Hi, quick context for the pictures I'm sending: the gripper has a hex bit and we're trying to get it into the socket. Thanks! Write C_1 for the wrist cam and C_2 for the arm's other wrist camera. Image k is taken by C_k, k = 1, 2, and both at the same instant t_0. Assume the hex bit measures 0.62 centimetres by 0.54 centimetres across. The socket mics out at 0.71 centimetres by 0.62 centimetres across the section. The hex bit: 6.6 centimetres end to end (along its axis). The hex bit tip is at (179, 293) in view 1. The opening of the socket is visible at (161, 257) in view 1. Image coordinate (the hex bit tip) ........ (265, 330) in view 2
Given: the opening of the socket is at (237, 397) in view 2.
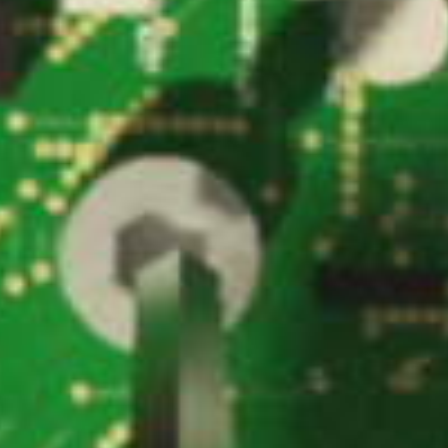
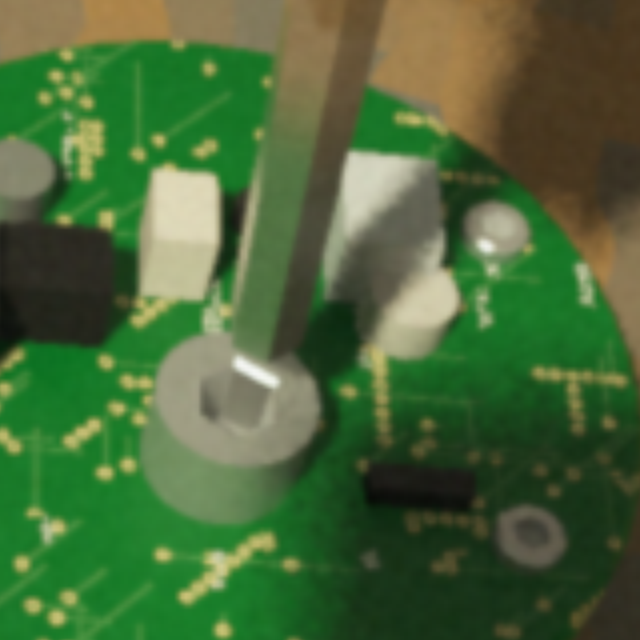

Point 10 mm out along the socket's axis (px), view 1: (177, 265)
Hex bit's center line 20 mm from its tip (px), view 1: (179, 387)
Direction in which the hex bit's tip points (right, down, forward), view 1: [0.00, -0.29, 0.96]
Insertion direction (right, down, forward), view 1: [-0.11, -0.09, 0.99]
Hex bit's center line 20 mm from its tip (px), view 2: (293, 195)
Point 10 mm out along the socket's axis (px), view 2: (262, 320)
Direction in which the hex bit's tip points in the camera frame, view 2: [0.00, 0.31, 0.95]
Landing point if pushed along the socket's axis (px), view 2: (238, 415)
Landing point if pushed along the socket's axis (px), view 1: (161, 282)
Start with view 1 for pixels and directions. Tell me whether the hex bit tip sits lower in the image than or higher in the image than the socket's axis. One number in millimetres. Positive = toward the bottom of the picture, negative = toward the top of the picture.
1.8
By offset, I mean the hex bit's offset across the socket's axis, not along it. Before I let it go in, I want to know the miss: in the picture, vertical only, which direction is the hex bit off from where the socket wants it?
Down
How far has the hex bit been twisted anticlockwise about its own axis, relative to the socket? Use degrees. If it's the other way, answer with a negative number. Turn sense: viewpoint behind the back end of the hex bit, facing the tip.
2
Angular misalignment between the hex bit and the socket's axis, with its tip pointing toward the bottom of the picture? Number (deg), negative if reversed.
-12
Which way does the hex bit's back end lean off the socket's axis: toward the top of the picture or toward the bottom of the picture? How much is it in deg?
12 degrees down
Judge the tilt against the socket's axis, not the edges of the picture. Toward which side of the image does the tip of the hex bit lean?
Right
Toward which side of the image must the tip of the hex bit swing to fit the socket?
Left
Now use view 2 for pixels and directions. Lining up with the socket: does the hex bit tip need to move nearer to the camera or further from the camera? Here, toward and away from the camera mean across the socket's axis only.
Further
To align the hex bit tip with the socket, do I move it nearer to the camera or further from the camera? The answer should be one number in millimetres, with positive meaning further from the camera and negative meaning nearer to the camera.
1.7
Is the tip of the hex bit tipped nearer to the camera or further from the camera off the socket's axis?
Further
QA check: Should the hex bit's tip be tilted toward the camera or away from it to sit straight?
The tip should be tilted 13° toward the camera.
